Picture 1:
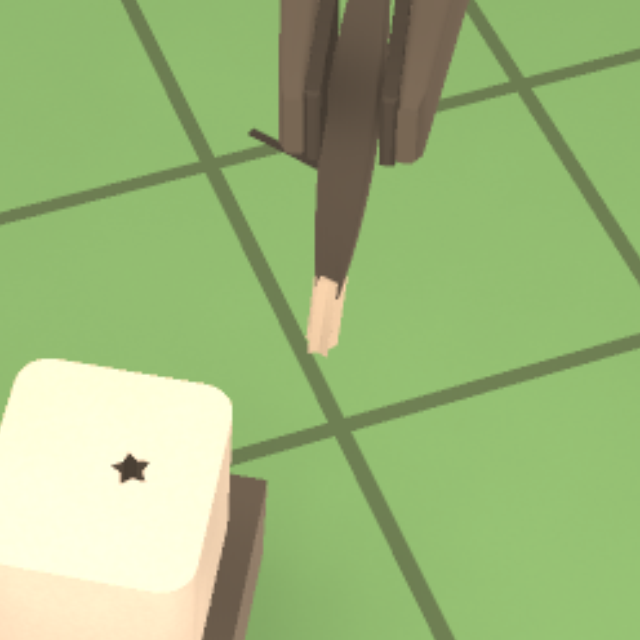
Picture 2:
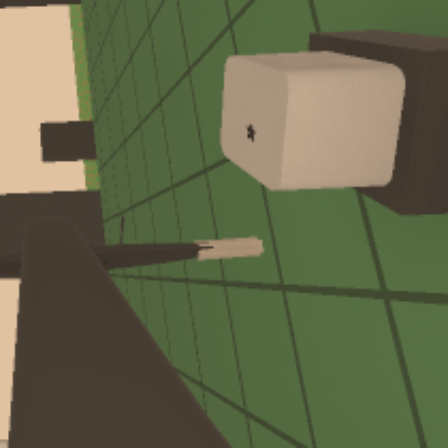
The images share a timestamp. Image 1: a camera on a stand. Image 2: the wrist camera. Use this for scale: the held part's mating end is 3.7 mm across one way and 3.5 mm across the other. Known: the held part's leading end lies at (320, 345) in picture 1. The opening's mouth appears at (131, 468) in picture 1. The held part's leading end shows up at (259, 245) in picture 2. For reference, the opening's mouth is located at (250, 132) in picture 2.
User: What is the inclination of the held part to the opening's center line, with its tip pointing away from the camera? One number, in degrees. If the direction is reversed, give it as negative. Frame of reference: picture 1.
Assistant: 0
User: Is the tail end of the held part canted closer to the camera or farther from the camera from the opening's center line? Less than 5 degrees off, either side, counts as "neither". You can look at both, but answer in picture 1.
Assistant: neither
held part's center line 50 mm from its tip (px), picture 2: (14, 264)
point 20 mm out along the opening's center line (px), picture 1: (129, 361)
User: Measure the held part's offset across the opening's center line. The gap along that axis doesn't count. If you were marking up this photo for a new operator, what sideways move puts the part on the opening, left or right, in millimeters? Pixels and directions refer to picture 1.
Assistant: Left, 21.2 mm
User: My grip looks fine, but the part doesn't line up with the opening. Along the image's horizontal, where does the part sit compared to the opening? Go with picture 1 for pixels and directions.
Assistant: To the right of it.
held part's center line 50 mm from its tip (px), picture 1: (364, 34)
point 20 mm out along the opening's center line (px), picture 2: (163, 136)
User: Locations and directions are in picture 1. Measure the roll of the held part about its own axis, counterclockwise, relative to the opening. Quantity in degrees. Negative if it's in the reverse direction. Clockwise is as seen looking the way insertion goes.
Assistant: -22
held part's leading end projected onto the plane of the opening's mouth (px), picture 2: (286, 244)
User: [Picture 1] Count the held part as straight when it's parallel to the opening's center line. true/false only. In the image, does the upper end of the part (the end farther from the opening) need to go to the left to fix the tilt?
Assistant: true
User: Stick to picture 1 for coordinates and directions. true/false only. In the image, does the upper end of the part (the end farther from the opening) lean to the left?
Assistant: false
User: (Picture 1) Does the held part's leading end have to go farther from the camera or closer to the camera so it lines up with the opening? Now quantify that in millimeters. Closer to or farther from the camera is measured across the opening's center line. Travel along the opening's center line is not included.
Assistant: closer, 14.7 mm
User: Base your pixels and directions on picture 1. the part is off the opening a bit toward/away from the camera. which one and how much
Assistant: away, 14.7 mm
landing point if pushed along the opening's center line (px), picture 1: (317, 374)
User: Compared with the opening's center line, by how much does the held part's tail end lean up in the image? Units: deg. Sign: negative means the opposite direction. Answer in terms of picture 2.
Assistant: -2
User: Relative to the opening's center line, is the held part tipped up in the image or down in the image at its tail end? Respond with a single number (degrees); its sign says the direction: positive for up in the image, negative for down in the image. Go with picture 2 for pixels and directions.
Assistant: -2
